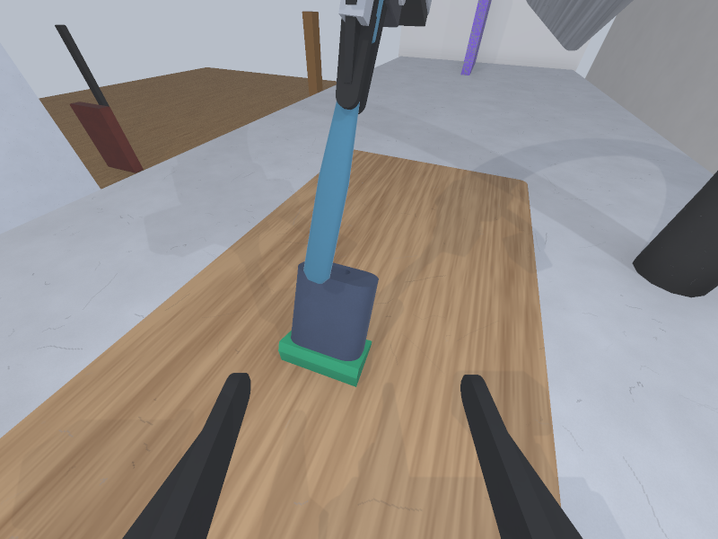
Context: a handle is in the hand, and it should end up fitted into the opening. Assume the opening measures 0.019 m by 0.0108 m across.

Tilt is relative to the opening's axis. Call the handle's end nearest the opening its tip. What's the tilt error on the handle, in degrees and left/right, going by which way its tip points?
3° left

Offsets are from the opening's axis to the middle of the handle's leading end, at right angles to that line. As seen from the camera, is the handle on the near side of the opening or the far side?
near

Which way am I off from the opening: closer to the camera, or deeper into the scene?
Closer to the camera.

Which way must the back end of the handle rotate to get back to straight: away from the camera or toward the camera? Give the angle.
Away from the camera, 4°

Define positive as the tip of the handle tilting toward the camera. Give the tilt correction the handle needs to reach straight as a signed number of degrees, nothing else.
4

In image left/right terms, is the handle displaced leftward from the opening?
Yes
